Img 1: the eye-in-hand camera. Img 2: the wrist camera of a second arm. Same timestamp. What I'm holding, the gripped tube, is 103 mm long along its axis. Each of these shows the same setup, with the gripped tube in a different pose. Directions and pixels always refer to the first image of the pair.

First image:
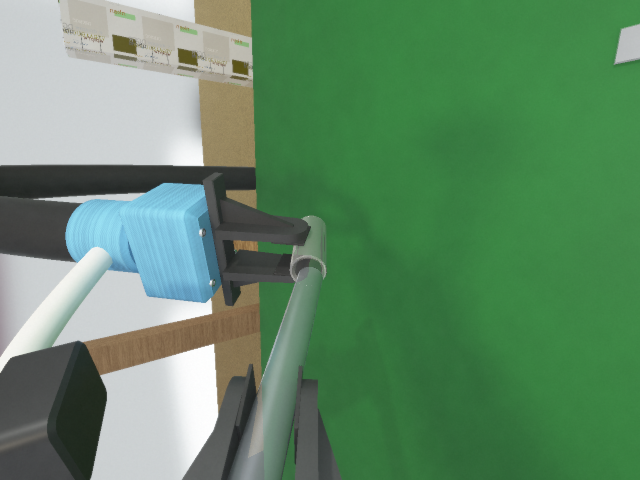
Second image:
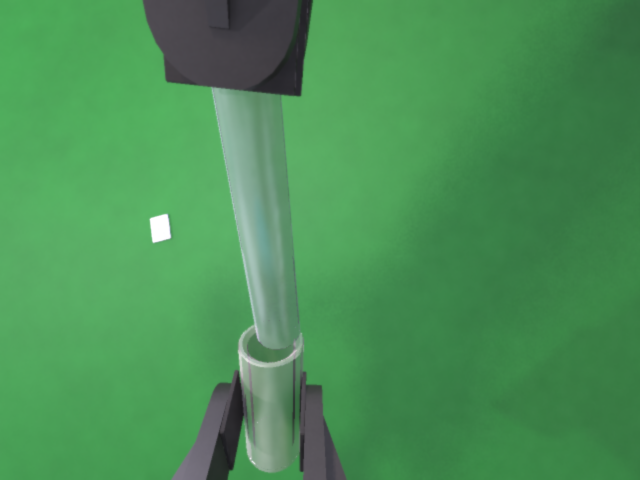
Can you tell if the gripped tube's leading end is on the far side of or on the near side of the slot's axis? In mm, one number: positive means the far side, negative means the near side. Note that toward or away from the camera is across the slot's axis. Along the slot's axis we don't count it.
2
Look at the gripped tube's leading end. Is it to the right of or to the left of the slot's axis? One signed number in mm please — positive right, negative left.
1
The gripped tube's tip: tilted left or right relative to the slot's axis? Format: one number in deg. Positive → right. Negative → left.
6
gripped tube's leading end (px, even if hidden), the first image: x=310, y=276
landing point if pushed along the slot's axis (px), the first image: x=310, y=274
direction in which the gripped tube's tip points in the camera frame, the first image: [0.14, -0.42, 0.90]
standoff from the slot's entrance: 2 mm

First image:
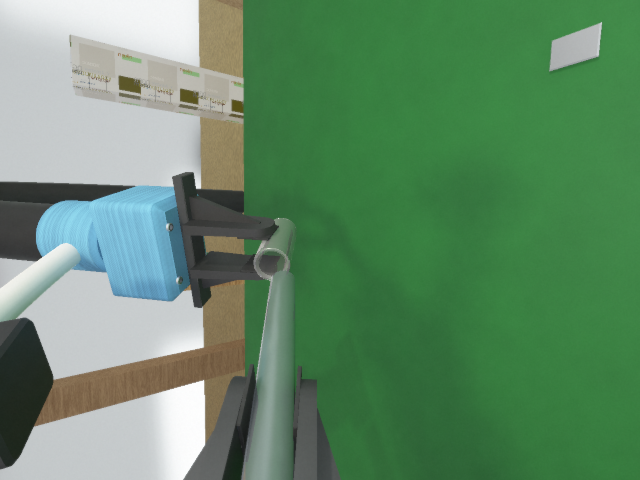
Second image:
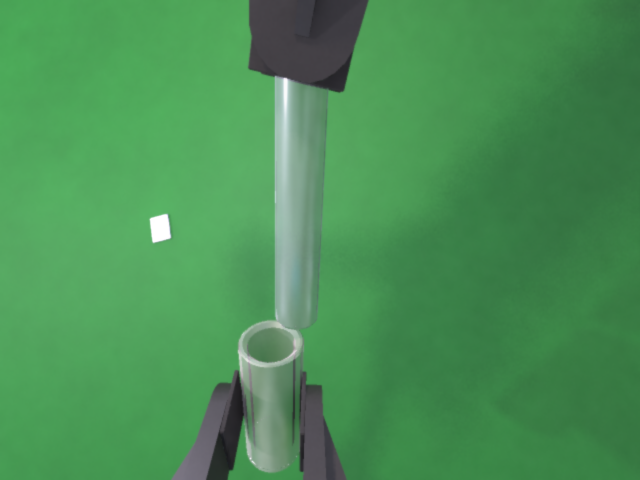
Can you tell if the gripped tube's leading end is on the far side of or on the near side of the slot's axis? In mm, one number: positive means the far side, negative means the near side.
5
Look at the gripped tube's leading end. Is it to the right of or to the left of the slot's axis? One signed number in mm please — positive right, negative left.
8
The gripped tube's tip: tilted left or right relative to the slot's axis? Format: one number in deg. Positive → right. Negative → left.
-4
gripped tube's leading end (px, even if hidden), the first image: x=283, y=280
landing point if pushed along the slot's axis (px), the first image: x=284, y=276
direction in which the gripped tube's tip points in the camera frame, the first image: [-0.05, -0.38, 0.92]
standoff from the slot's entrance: 4 mm

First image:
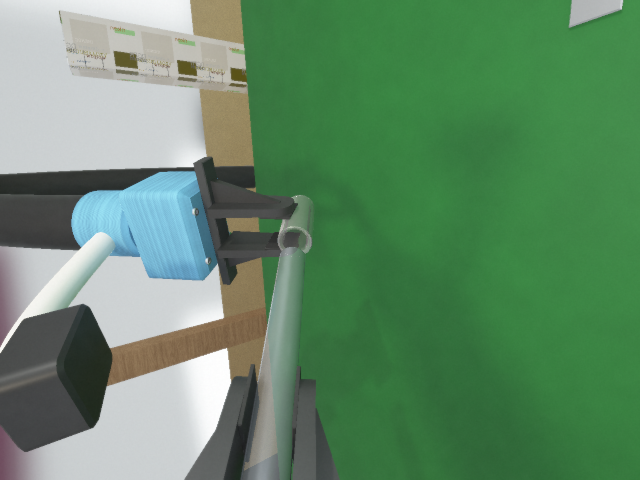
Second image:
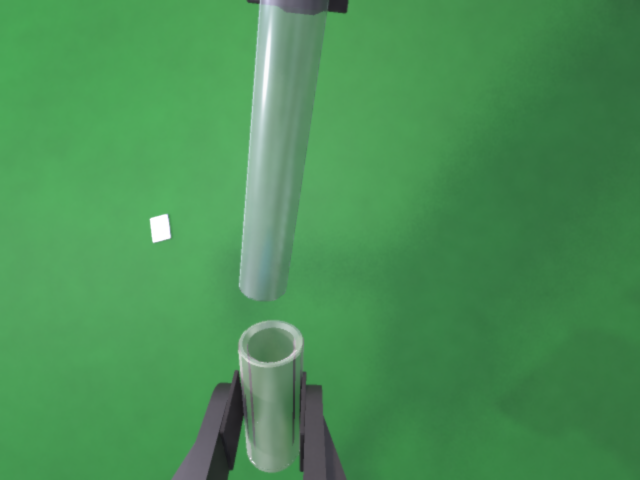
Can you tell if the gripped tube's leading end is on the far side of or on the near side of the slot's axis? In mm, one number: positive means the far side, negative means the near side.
-2
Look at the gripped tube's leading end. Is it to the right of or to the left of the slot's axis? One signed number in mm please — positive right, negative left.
0
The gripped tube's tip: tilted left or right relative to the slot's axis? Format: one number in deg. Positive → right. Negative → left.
-1
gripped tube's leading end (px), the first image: x=292, y=256
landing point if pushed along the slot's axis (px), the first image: x=295, y=238
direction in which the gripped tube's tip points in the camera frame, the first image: [0.02, -0.58, 0.81]
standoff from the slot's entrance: 19 mm
